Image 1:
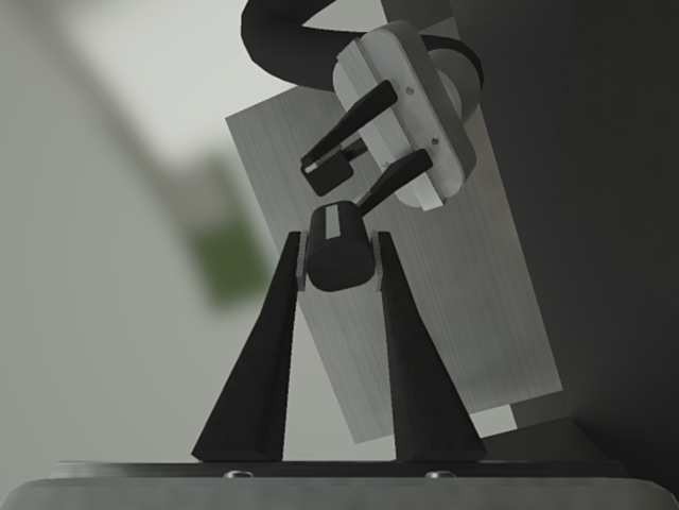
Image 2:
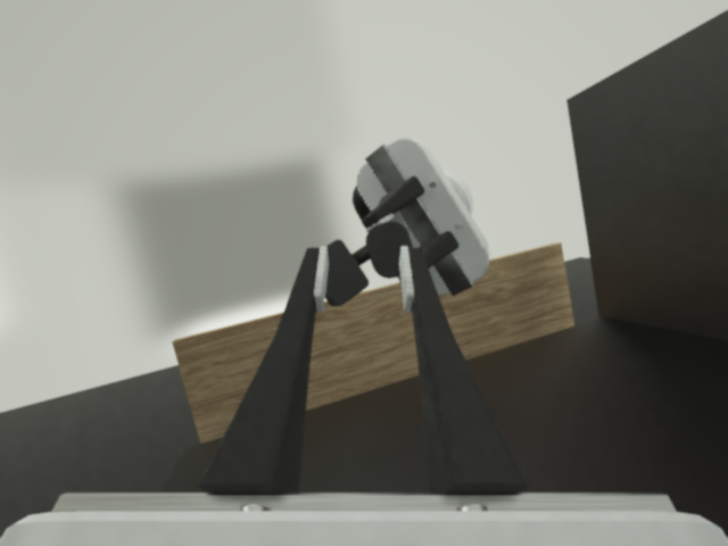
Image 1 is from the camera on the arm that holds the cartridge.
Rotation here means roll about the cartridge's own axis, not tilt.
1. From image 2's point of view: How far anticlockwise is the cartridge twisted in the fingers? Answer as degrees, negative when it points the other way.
-15
